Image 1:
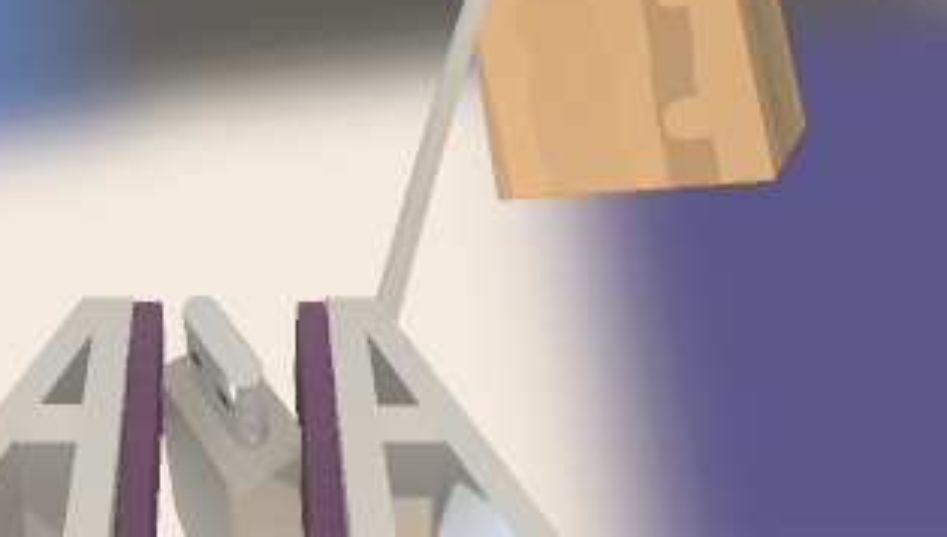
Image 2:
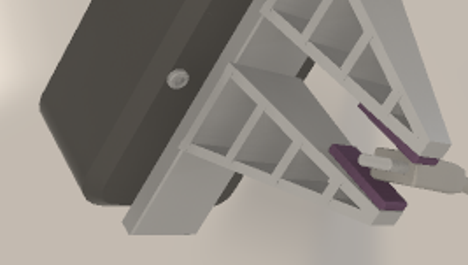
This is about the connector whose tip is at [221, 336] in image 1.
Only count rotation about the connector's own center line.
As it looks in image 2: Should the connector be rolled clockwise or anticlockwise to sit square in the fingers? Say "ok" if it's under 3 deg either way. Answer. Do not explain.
Clockwise
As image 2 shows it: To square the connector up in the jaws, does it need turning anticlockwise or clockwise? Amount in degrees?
31 deg clockwise
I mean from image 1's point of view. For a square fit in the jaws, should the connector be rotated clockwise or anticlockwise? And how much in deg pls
31 deg clockwise
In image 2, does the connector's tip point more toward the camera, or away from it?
Toward
